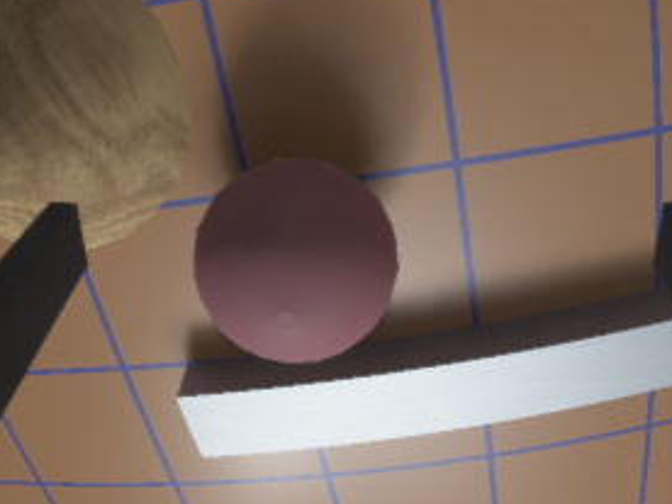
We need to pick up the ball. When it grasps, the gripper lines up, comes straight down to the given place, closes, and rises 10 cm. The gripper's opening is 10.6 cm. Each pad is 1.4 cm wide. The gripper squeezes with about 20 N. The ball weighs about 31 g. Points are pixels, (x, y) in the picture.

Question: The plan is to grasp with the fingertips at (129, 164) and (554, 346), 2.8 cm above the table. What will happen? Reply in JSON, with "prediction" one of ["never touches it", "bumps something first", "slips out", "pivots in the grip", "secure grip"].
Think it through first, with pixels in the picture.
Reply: Way in: clear.
The fingers overlap it by 1.8 cm from their tips.
Width at the pads: 4.3 cm
Once gripped, the pads press on it about 10° from head-on.
Weight: about 31 g
Center of mass: (295, 260), 0.7 cm horizontally from the middle of where it's gripped
The pads can hold that.
Answer: {"prediction": "secure grip"}
